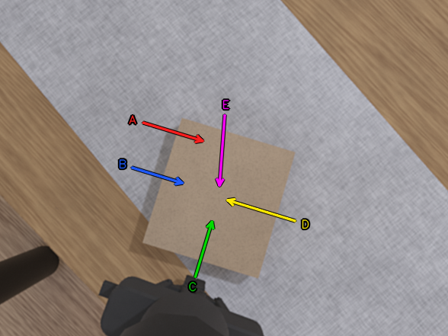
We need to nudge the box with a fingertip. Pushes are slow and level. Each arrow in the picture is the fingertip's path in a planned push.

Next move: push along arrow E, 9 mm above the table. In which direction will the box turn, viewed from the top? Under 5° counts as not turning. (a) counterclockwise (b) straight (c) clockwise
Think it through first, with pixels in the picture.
The push goes from [224, 115] to [219, 185].
In the picture, it goes mostly down.
The center of mass is at [219, 196].
The push's line passes through the center of mass.
Pushing down, through the center of mass, slides it with almost no turn.
Answer: b
